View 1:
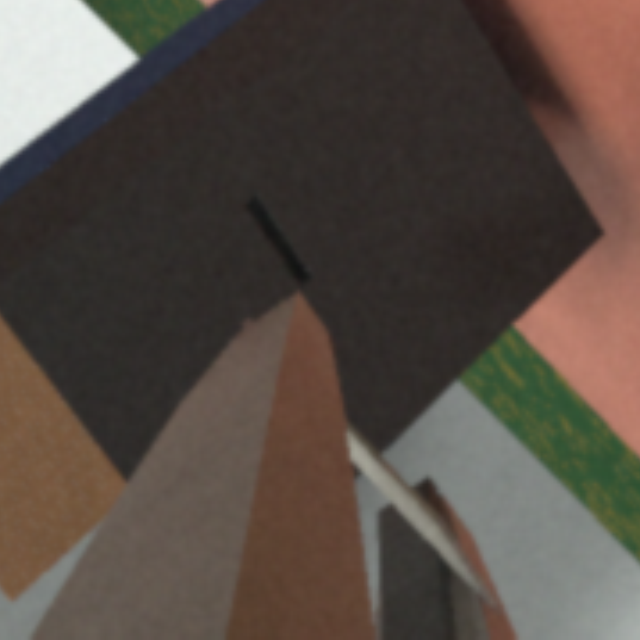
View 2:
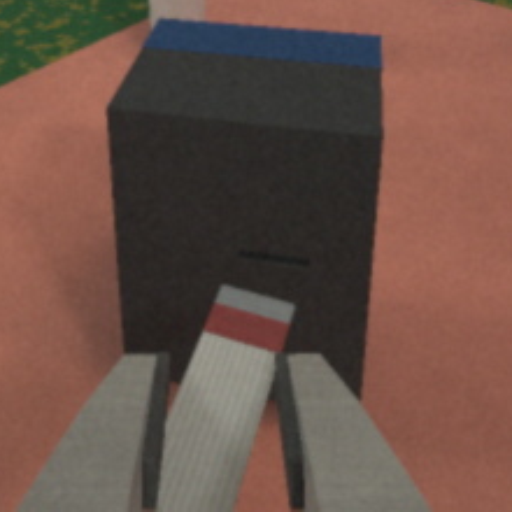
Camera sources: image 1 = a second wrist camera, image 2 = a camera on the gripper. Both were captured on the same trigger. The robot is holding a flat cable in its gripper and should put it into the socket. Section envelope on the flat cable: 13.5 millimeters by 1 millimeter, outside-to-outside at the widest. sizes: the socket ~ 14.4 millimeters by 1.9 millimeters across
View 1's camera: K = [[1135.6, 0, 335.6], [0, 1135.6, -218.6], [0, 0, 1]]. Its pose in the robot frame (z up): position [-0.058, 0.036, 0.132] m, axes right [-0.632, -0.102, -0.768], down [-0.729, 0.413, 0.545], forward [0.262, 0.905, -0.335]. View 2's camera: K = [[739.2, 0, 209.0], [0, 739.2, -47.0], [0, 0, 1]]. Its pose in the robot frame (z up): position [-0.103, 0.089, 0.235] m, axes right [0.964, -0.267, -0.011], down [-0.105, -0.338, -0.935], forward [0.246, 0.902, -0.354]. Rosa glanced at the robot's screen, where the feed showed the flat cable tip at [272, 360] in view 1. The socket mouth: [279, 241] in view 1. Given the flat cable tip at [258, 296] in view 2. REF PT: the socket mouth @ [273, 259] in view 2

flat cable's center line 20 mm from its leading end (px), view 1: [362, 454]
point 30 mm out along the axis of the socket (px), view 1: [368, 331]
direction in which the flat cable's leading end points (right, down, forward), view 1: [-0.51, -0.05, 0.86]
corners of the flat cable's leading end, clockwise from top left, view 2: [222, 284], [294, 304], [294, 308], [222, 288]
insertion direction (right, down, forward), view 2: [0.20, -0.35, 0.92]
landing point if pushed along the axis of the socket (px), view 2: [271, 220]
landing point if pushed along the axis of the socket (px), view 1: [223, 295]
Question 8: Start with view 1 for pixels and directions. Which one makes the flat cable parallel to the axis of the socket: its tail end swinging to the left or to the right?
left
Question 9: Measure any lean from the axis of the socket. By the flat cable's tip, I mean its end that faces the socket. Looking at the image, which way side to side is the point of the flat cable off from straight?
Left
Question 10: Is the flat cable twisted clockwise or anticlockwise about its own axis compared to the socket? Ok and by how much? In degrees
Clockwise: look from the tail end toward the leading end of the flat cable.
0 deg
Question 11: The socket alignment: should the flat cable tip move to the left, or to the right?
right
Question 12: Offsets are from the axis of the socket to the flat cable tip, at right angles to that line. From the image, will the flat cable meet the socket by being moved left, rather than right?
No
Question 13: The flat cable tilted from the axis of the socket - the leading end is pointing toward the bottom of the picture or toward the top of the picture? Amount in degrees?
5 deg up
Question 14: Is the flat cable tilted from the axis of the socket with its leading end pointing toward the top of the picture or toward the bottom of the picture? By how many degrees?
5 deg up
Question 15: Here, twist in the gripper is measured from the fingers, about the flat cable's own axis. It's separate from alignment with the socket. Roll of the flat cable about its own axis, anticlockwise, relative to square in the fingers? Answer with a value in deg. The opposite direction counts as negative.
1
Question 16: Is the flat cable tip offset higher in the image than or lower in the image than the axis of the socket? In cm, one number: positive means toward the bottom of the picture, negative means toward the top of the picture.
0.61
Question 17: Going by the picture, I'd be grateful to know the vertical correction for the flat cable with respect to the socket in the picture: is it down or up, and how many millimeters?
Up, 6.1 mm
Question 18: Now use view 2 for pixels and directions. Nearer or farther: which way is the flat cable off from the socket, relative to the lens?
Nearer
